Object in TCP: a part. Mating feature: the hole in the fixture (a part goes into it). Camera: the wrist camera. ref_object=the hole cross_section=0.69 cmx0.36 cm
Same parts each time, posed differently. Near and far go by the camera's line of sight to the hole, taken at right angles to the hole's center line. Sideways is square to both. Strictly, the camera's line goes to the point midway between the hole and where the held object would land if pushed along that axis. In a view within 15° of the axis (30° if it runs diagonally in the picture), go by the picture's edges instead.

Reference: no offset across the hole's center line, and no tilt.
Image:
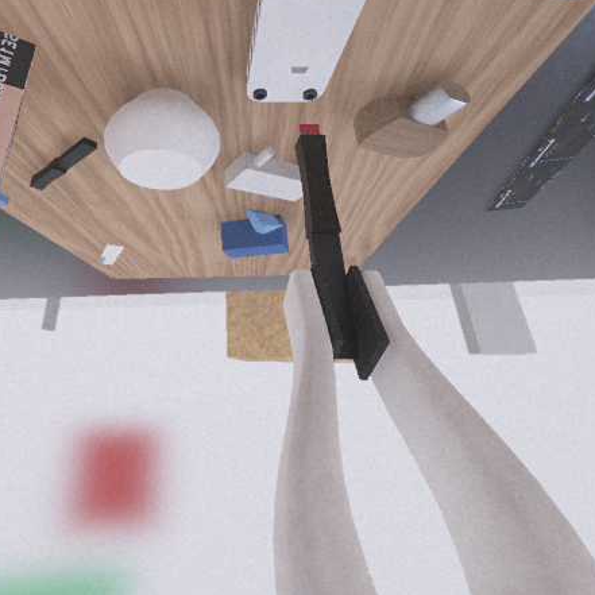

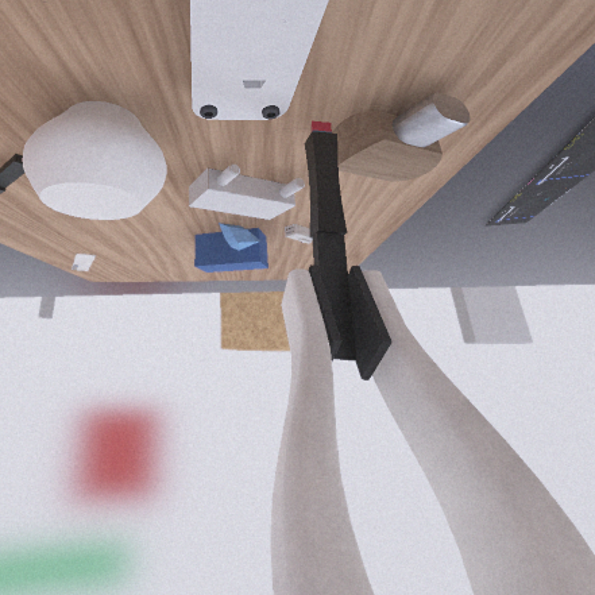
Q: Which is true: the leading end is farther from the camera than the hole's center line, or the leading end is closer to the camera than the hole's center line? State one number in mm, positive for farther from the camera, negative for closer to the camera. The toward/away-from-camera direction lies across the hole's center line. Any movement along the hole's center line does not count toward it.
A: 25
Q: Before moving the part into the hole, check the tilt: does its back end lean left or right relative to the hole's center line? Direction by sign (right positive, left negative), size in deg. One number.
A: -3
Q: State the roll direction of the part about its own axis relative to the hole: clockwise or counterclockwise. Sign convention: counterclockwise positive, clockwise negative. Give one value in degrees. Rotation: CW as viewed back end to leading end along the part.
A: -4
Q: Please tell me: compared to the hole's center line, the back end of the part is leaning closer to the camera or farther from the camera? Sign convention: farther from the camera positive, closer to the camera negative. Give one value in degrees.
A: -1
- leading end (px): [319, 124]
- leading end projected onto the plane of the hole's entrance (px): [319, 121]

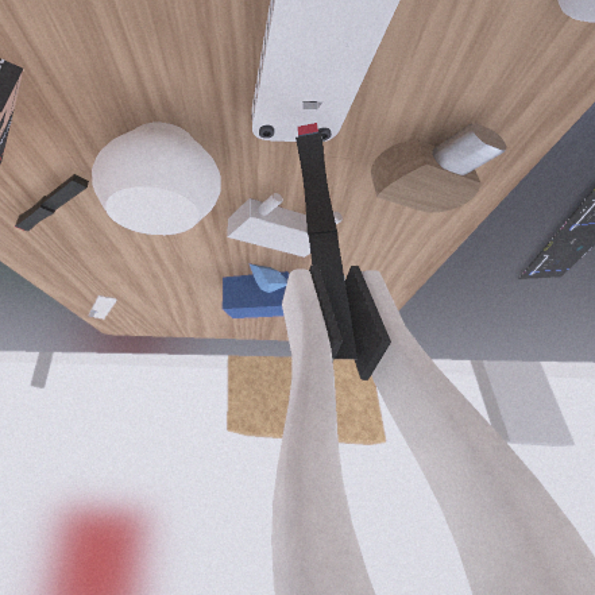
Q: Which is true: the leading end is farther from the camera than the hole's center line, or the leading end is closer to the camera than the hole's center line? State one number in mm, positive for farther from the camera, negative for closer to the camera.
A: 6
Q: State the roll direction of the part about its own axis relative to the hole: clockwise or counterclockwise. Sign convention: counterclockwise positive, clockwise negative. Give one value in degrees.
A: 21
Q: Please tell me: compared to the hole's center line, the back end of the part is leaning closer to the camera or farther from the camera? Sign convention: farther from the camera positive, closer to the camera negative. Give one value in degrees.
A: 9
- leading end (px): [307, 127]
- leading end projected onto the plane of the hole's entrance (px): [306, 119]

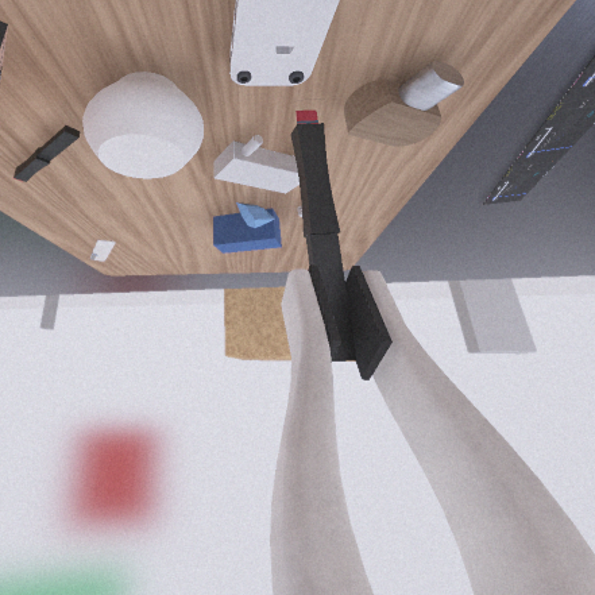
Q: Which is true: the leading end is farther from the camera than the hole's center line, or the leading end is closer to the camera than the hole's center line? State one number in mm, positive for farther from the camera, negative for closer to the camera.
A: -1
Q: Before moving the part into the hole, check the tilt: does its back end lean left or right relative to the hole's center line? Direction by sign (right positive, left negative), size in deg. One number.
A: 0
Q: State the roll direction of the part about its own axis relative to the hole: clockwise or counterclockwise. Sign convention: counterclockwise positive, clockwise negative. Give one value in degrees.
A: 0
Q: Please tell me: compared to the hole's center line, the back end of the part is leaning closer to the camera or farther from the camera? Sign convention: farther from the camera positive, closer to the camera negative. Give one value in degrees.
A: 11
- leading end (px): [304, 112]
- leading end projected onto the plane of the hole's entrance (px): [295, 46]

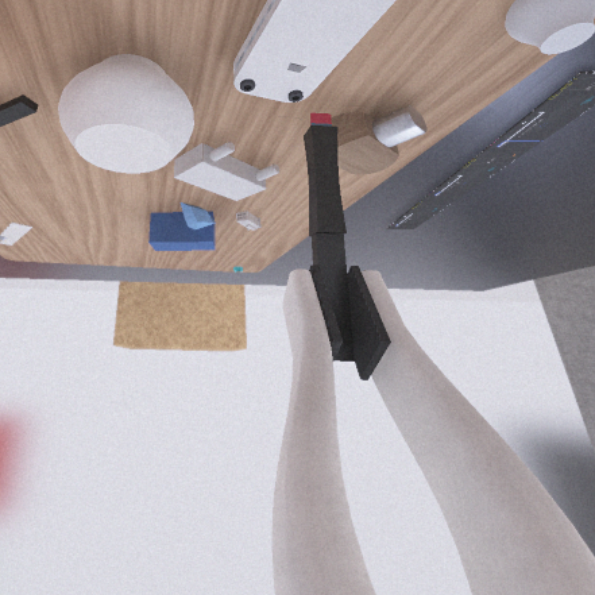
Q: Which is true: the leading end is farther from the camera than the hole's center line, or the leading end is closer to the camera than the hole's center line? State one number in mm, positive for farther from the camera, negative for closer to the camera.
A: 0
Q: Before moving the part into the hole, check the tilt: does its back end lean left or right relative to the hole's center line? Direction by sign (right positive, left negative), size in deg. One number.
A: -3
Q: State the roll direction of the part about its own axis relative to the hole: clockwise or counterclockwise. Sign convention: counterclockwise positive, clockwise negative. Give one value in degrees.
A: 15
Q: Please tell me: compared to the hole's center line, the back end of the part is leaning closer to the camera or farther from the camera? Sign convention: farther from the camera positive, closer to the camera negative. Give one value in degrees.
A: 6
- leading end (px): [318, 115]
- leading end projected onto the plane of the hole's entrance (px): [311, 64]
